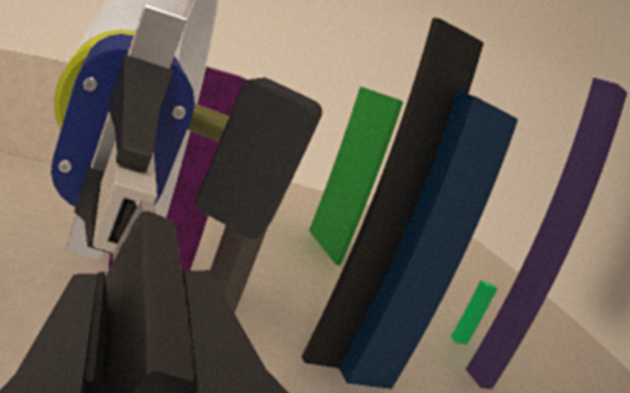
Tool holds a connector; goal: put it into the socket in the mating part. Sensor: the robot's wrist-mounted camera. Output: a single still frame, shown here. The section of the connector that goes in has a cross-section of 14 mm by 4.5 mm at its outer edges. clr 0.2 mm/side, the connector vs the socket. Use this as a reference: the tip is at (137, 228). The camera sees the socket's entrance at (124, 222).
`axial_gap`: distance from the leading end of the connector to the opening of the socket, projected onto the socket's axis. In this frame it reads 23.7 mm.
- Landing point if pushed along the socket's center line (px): (137, 179)
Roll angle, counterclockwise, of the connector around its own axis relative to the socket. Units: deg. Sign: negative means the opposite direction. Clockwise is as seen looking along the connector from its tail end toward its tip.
-6.7
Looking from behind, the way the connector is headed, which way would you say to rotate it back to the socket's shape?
Counterclockwise.
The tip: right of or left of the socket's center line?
Right
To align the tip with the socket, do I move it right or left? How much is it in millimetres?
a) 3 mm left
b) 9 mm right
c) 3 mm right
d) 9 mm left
a
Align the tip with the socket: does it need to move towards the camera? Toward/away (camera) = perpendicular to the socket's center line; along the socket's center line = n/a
No
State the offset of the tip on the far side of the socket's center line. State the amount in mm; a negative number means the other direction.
-13
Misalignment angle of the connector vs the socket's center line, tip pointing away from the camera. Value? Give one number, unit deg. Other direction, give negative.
-0.2
